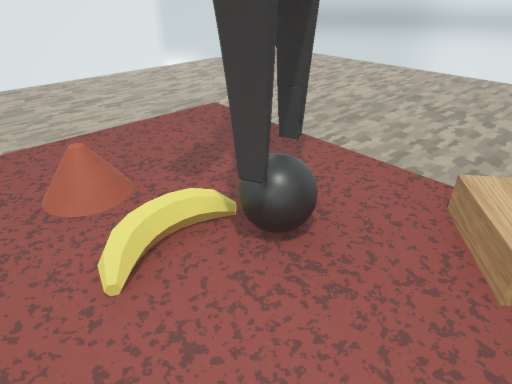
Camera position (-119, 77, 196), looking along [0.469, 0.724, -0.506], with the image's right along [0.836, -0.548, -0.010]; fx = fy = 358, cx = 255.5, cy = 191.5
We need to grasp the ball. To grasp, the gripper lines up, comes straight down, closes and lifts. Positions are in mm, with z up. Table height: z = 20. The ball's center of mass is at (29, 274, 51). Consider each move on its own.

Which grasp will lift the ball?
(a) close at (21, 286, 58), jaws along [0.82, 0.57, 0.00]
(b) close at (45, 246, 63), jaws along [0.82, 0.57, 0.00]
(a)
